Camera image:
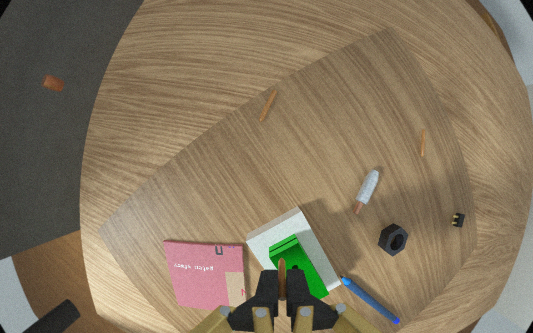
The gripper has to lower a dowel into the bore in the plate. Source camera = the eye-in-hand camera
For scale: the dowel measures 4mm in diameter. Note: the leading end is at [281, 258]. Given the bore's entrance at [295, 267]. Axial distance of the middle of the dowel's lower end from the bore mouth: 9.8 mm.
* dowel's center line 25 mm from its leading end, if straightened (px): [286, 282]
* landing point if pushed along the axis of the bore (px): [280, 251]
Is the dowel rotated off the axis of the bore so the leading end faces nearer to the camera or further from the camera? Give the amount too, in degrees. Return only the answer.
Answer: nearer, 20°
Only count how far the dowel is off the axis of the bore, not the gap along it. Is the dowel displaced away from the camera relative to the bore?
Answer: No
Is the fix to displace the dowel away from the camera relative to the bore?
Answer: Yes
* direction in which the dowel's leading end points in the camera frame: [0.04, -0.39, 0.92]
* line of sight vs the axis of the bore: 32°
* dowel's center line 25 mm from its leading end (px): [282, 294]
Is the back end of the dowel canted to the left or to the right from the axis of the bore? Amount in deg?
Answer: left, 8°
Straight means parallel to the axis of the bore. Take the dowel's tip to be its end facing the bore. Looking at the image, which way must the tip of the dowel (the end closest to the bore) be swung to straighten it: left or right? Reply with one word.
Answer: left
